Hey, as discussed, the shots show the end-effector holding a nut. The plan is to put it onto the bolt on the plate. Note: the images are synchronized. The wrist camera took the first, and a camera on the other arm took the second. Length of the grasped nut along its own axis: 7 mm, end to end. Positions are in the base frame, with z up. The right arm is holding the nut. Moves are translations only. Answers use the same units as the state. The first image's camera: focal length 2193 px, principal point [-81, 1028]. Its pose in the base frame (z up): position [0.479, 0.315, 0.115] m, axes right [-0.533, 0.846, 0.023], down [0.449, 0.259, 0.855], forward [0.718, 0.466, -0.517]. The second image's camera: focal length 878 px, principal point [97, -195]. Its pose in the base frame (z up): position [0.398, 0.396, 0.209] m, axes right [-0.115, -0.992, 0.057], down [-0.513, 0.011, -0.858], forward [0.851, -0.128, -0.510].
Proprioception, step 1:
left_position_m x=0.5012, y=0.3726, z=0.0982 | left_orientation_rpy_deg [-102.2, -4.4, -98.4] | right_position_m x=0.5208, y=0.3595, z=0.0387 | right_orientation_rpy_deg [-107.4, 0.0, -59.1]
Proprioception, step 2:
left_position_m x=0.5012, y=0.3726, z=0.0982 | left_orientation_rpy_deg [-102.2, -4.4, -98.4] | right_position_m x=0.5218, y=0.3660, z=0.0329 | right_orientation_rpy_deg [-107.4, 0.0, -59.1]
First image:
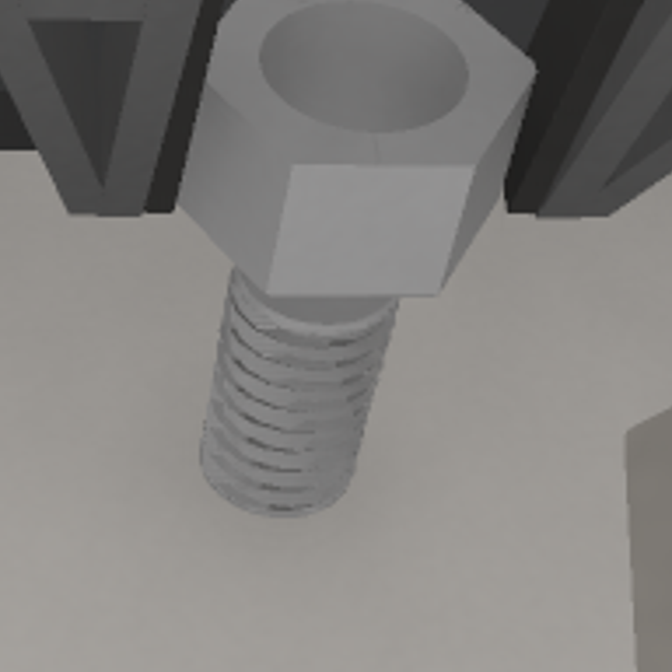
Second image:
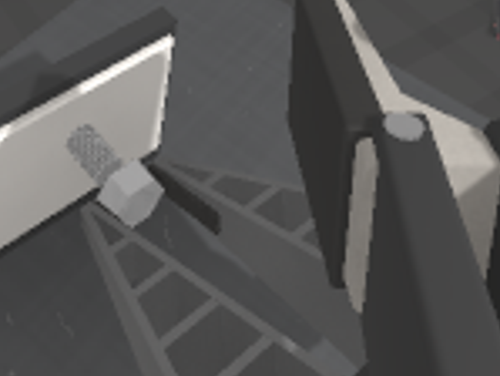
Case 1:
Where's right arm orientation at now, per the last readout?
[-107.4, 0.0, -59.1]
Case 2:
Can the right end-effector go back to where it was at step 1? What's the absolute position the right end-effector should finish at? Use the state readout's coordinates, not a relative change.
x=0.5208, y=0.3595, z=0.0387
